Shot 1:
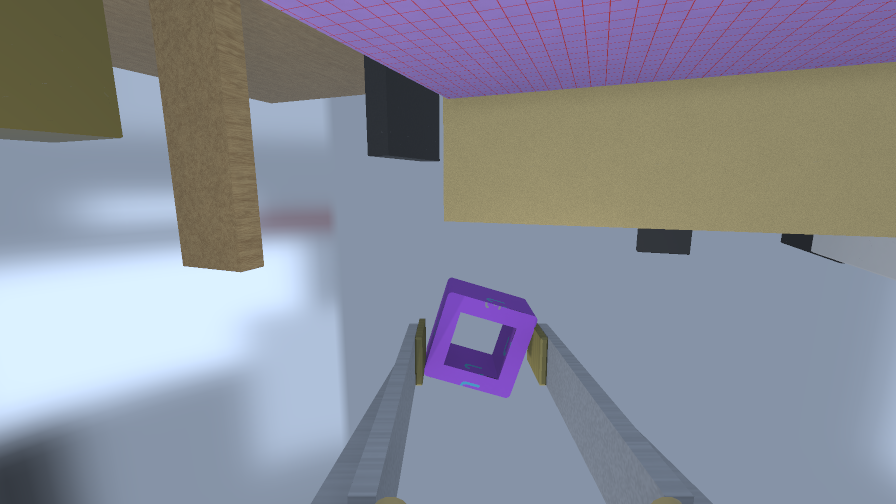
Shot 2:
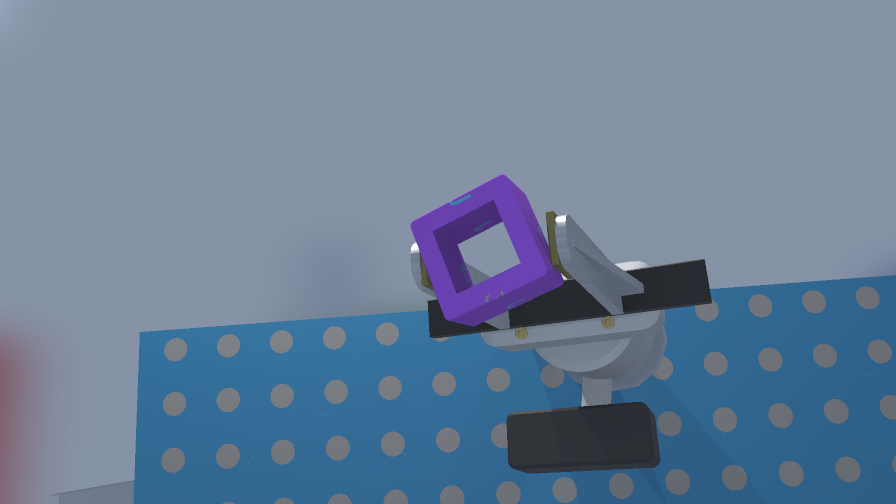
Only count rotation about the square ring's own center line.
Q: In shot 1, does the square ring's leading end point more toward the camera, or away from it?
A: Away

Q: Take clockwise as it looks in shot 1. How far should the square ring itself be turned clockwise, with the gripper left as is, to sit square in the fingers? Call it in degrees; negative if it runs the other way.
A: -16.9

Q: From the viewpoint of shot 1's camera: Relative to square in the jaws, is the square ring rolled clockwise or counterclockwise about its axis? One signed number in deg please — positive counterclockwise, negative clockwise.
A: -16.9

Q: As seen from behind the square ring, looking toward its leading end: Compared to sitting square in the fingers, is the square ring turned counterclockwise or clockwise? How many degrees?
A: Clockwise, 16.9°
